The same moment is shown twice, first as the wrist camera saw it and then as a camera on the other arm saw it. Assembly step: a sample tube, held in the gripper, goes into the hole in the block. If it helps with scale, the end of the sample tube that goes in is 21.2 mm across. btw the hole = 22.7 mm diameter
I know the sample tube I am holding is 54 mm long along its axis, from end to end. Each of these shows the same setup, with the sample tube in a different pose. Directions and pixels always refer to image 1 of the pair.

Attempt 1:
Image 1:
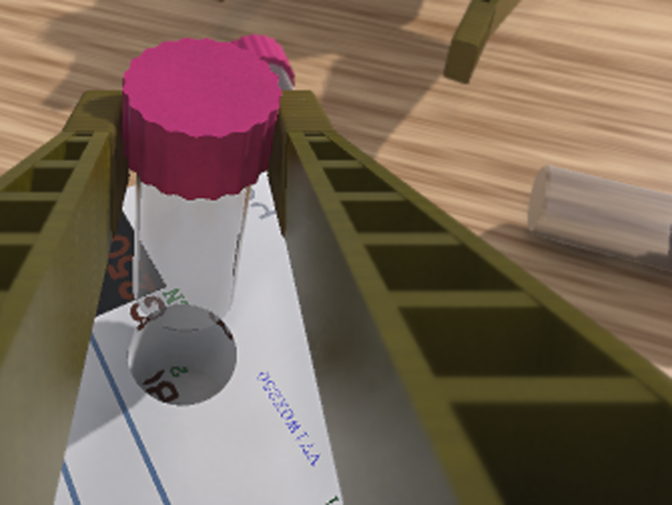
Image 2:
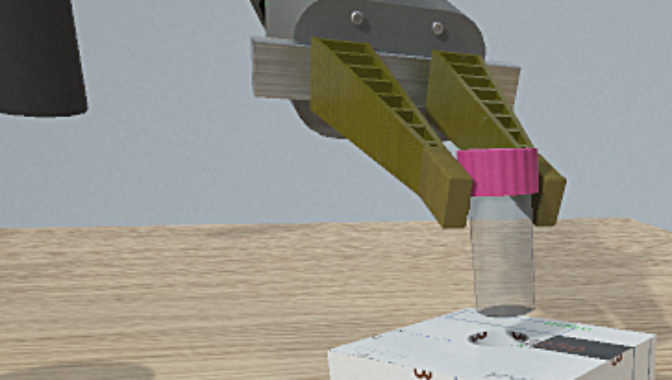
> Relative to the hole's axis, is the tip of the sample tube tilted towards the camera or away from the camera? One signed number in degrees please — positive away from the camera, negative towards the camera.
0
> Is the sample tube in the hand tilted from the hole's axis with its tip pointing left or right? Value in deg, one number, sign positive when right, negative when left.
-2

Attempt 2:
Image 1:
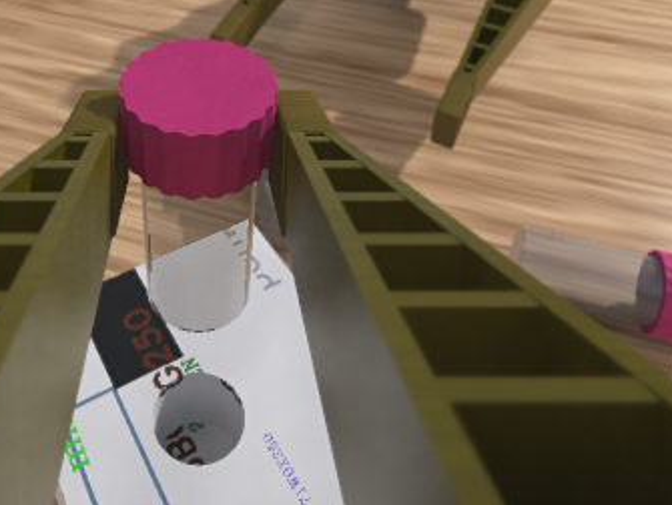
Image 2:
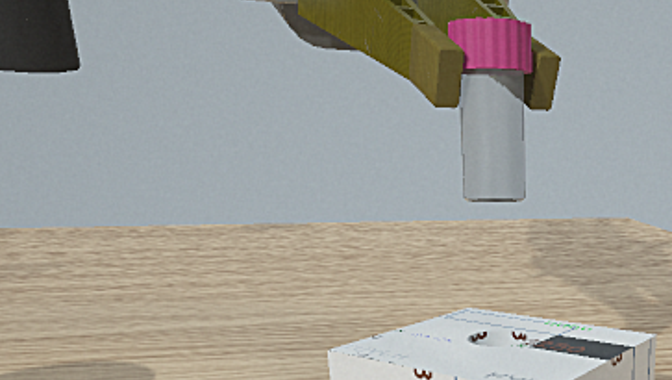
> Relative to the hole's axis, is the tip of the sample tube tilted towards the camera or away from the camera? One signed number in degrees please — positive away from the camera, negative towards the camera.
0
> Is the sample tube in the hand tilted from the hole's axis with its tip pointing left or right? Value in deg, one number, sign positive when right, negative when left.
0

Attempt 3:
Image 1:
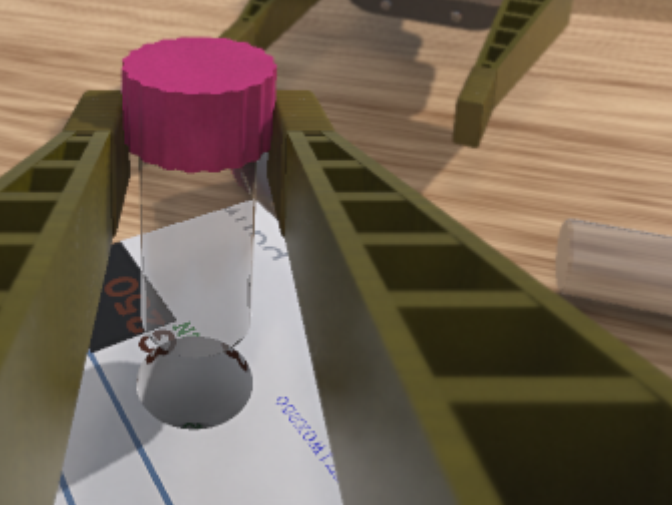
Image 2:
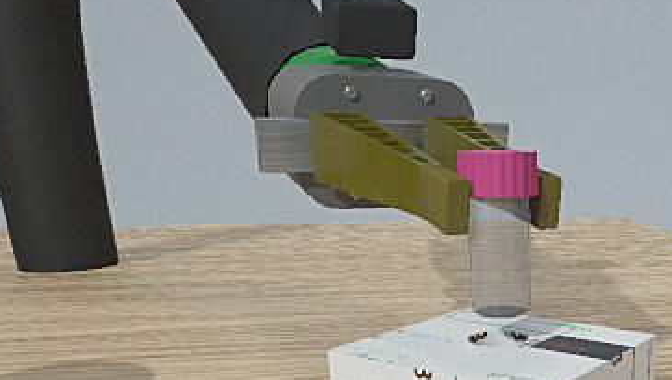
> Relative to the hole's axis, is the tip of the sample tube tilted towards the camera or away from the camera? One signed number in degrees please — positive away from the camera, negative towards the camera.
-1
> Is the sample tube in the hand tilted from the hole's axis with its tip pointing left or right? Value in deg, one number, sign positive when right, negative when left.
-1

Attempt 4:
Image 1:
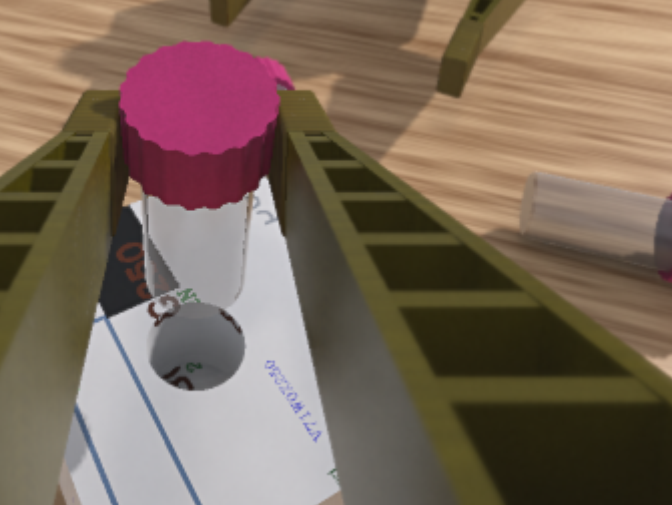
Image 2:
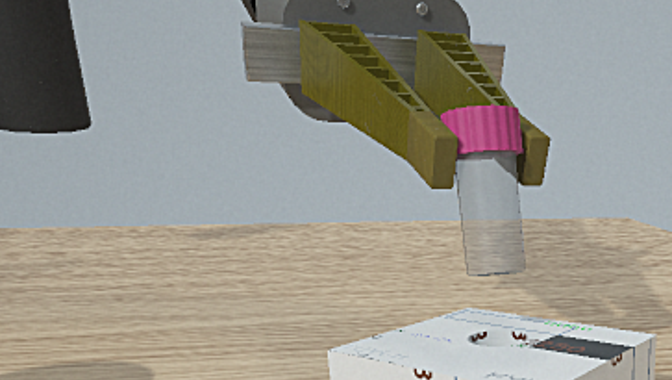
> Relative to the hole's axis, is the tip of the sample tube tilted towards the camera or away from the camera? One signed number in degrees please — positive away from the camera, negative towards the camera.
9
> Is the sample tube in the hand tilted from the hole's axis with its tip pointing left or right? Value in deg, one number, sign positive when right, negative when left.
-1

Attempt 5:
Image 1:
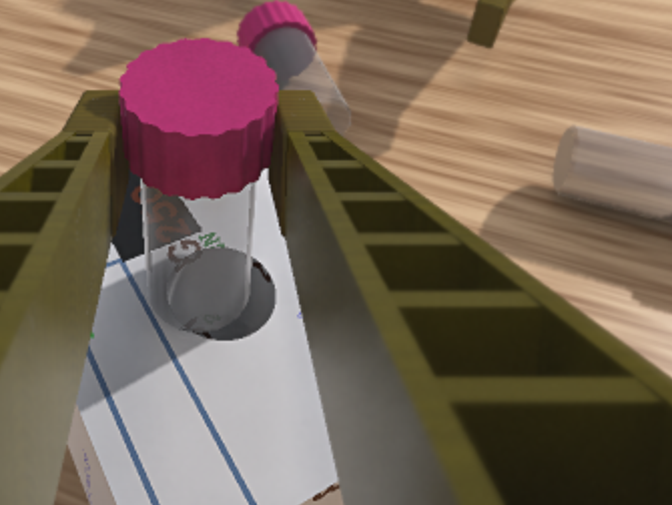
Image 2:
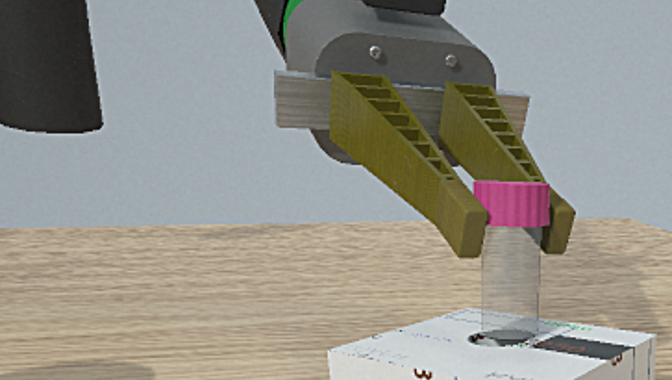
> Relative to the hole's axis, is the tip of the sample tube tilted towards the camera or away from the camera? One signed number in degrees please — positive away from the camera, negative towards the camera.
0
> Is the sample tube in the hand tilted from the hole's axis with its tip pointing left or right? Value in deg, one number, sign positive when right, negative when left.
2
